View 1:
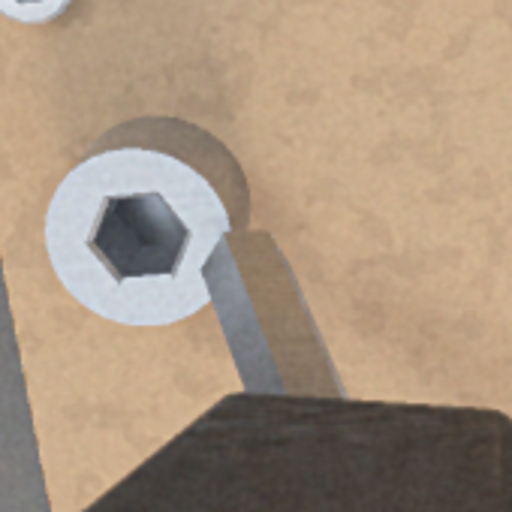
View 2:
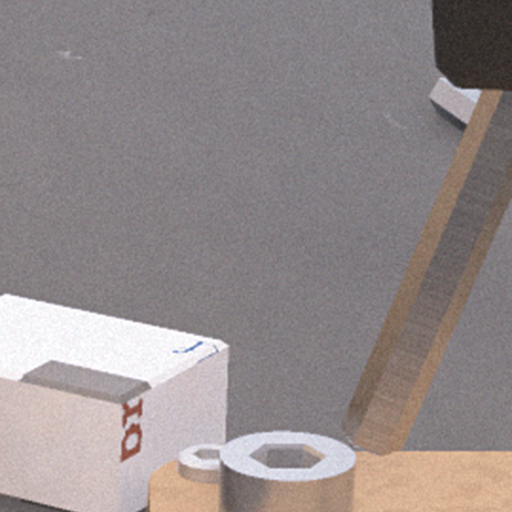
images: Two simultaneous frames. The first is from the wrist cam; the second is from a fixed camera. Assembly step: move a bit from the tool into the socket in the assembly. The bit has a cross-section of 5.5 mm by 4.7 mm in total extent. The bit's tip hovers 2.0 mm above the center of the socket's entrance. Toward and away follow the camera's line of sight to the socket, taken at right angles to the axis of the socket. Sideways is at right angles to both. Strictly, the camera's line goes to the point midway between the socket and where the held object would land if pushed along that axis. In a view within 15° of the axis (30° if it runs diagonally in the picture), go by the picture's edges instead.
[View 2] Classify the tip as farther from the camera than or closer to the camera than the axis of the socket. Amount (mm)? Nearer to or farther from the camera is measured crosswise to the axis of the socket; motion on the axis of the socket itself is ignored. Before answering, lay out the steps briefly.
View 2: tip at (369, 441), socket at (287, 455)
View 1: tip at (244, 265), socket at (138, 238)
Let g be the gap along the axis, d the offset away from view 2's camera, and s the offset to the right in view 2
s ≈ 6.7 mm
In view 2 it looks 1.5 mm out along the axis: 0.93 g + 0.37 d = 1.5
In view 1 it looks -1.9 mm out along the axis: 0.37 g - 0.77 d - 0.52 s = -1.9
Solving: g = 2.0 mm, d = -1.1 mm
Answer: closer, 1.1 mm
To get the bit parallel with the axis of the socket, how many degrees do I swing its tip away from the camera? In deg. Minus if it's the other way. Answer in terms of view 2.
-6
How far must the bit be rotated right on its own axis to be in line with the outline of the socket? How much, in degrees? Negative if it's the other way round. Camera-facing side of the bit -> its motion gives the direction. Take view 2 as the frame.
9
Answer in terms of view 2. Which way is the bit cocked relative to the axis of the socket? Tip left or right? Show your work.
Tip at (369, 441)
30 mm back along its center line: (504, 126)
If it were straight, that would be at (387, 95)
The difference has a component of 117.4 px right
At about 12.77 px/mm, that's 117.4 / 12.77 = 9.2 mm
Its rear end leans asin(9.2 / 30) = 18° that way, so its tip points left
Answer: left
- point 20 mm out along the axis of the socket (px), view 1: (65, 356)
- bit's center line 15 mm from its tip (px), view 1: (288, 372)
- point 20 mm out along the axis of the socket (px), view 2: (297, 230)
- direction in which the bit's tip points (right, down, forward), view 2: [-0.25, 0.82, 0.52]
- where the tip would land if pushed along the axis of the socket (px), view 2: (368, 463)
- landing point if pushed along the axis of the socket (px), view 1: (249, 254)
